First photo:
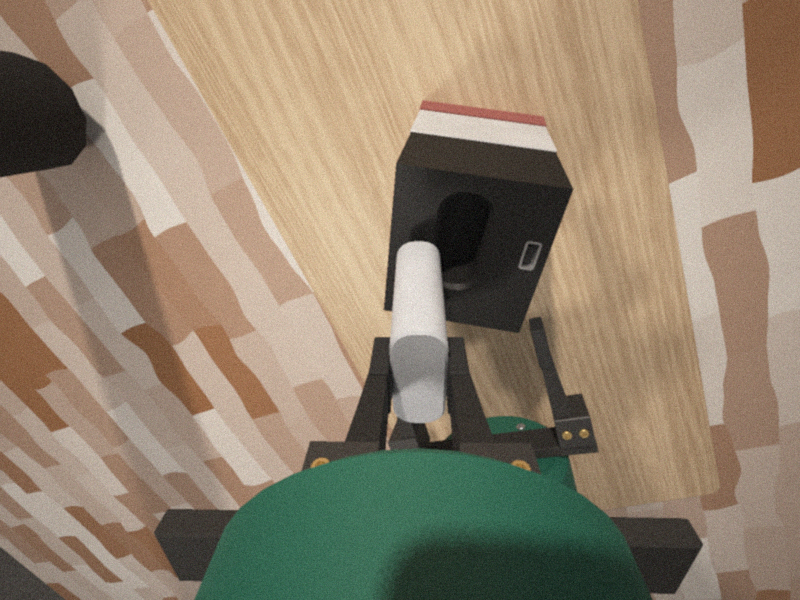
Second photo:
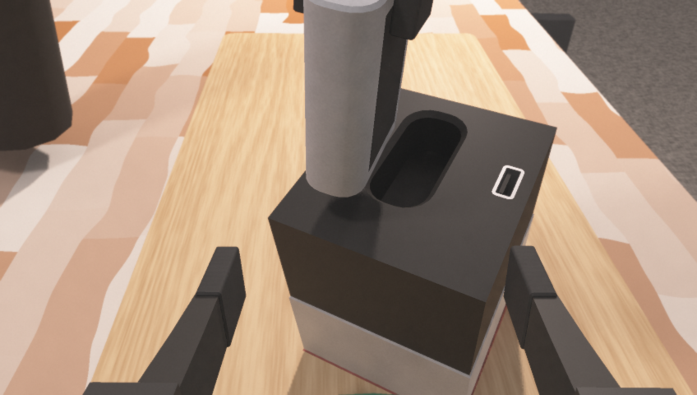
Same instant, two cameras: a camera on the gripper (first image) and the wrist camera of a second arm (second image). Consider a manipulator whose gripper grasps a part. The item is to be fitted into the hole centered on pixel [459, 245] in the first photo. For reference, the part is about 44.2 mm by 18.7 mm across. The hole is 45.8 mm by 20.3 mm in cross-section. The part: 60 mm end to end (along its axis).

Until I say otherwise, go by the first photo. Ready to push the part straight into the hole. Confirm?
No. Tilt the part's back end 7 degrees left and 3 degrees to the far side, pivoting on its leading end. Roll it 7 degrees clockwise, as seen from its back end. Shift the part 1.58 cm right and 1.64 cm to the near side. Then guide it straight in.
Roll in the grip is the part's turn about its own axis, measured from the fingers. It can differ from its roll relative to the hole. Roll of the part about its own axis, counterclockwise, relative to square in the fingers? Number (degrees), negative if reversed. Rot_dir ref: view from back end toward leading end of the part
0
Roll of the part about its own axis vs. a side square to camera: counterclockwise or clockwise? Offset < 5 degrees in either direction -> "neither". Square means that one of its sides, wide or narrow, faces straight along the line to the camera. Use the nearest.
neither
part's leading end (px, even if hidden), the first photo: (418,284)
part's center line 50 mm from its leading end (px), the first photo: (418,361)
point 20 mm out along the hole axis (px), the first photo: (457,269)
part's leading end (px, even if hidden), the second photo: (353,148)
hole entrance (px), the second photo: (417,154)
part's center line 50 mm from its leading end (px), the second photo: (364,2)
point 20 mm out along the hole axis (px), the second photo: (418,108)
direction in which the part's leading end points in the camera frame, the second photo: [-0.05, 0.66, 0.75]
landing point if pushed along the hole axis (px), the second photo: (355,173)
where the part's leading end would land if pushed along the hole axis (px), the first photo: (421,270)
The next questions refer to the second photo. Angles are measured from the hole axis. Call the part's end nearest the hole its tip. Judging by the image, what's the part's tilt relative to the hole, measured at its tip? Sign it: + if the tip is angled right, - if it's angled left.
-7°
